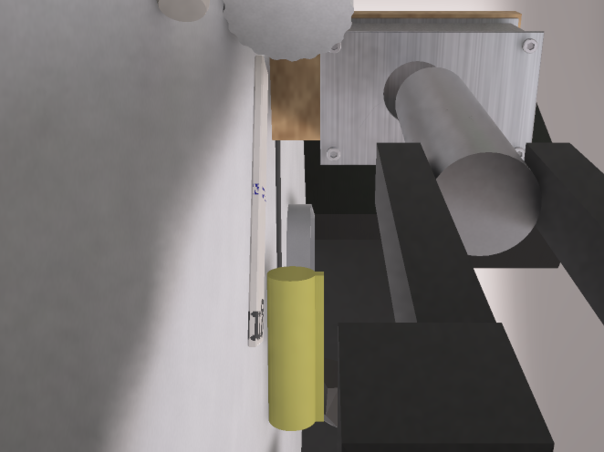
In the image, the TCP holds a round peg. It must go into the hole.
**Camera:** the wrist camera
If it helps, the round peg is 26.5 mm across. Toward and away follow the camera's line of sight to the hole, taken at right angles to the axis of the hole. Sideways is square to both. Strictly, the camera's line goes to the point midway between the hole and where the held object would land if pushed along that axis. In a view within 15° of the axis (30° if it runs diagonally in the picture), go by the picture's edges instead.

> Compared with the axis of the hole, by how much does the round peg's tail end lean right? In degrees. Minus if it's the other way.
-1
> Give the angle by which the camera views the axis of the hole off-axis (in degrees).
16°
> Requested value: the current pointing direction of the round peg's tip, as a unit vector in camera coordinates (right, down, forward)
[0.02, -0.35, 0.94]
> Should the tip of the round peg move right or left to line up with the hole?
left
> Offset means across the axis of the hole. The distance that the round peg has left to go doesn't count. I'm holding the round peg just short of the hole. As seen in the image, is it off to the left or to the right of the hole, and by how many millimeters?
To the right, 3.6 mm
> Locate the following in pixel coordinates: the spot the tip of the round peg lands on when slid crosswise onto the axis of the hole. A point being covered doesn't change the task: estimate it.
(427, 116)
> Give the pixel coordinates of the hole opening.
(416, 93)
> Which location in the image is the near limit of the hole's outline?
(400, 65)
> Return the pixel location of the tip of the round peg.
(432, 103)
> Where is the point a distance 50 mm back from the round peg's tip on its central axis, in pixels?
(456, 151)
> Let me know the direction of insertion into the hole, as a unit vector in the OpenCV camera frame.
[0.00, -0.34, 0.94]
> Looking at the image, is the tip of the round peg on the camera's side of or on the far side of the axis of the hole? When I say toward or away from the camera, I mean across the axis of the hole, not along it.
camera's side
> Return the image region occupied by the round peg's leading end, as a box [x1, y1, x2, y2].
[395, 67, 469, 137]
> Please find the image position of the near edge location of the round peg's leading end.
(415, 72)
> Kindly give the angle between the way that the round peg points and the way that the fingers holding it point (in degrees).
1°
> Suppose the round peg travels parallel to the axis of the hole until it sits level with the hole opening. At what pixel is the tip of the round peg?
(419, 82)
